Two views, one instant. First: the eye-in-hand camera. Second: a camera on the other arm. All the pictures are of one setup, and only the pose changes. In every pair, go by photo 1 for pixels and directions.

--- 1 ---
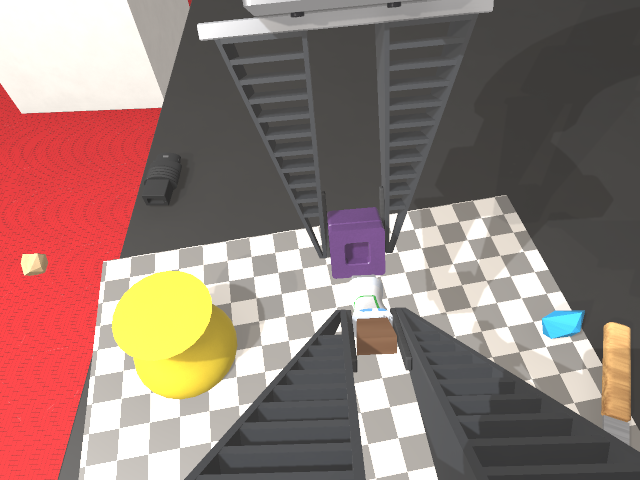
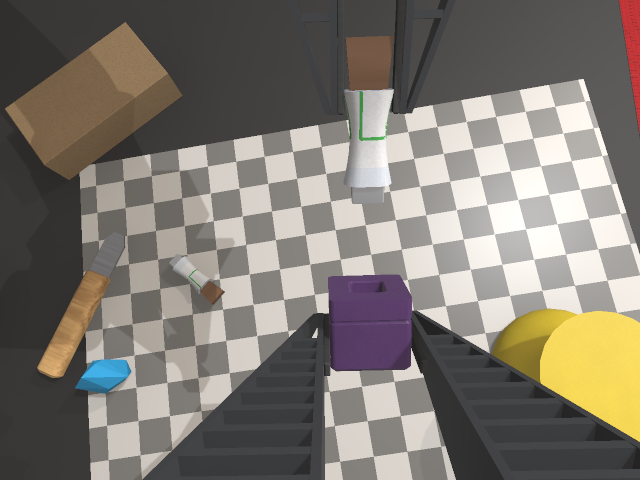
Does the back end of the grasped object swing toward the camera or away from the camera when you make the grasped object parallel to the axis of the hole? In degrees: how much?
away, 9 degrees

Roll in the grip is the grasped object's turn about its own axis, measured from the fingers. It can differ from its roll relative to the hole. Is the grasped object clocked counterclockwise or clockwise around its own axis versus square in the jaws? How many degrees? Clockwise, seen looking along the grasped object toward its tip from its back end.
0 degrees

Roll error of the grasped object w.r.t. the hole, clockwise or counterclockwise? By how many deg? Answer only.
clockwise, 2 degrees

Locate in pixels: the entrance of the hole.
(357, 254)

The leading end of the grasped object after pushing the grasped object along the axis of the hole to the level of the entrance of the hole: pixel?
(357, 250)

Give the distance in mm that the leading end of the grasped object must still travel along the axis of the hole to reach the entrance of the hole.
28.6 mm

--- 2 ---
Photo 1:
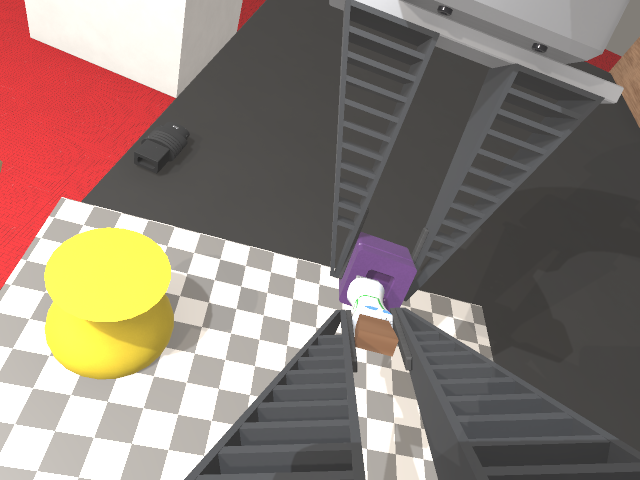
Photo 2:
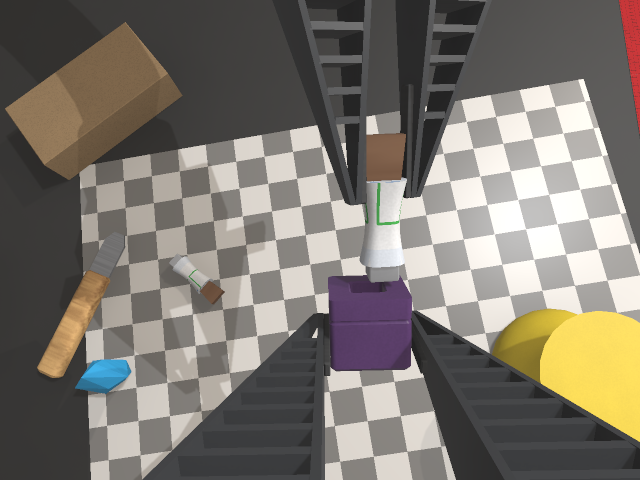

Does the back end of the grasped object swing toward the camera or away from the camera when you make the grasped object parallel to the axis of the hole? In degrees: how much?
away, 4 degrees

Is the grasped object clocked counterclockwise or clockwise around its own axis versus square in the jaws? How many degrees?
clockwise, 18 degrees

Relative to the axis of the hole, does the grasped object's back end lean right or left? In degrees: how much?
right, 2 degrees

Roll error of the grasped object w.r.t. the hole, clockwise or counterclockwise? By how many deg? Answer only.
counterclockwise, 4 degrees

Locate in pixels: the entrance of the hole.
(377, 285)

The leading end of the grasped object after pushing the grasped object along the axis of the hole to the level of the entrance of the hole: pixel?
(364, 285)

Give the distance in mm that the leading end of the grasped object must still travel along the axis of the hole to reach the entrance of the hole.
2.7 mm

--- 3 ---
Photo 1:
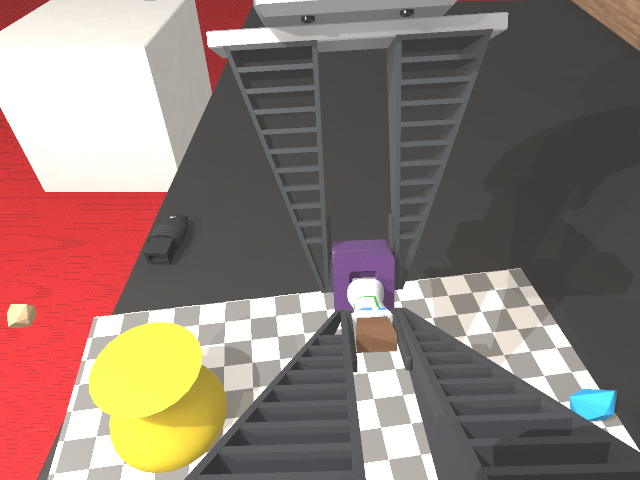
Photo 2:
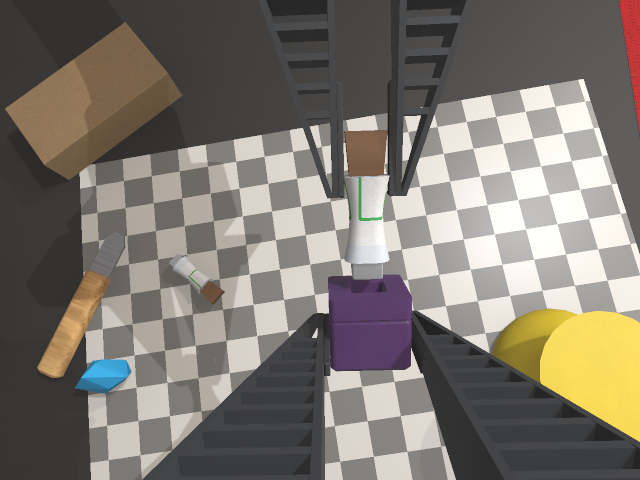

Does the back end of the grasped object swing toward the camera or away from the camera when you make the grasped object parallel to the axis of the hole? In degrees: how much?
0 degrees

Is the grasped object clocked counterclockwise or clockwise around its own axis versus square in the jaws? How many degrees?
0 degrees

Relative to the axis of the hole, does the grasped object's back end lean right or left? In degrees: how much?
0 degrees

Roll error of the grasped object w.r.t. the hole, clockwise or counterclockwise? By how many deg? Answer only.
0 degrees

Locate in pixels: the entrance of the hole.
(363, 284)

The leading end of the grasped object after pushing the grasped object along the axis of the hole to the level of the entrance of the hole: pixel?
(363, 284)

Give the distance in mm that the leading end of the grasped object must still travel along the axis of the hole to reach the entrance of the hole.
3.9 mm
